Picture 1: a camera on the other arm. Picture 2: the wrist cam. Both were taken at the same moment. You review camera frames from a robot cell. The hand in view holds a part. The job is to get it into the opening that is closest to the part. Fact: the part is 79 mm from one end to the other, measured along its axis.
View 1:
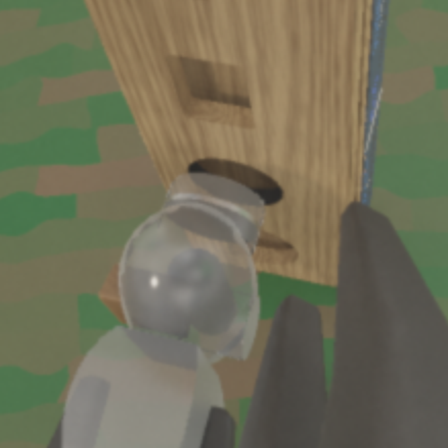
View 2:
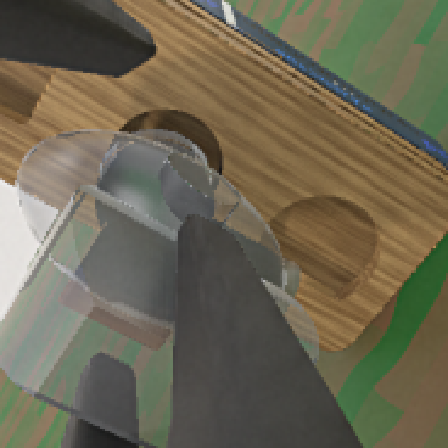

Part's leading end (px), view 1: (218, 195)
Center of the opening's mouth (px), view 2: (165, 164)
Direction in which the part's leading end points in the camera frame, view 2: [-0.05, -0.54, 0.84]
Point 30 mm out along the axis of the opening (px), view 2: (167, 225)
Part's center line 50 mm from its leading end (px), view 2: (157, 299)
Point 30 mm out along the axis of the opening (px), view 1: (202, 292)
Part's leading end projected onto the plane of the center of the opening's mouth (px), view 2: (154, 172)
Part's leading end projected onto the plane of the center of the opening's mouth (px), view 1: (224, 179)
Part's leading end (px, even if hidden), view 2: (154, 181)
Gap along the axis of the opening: 4.7 mm
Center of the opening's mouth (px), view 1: (235, 183)
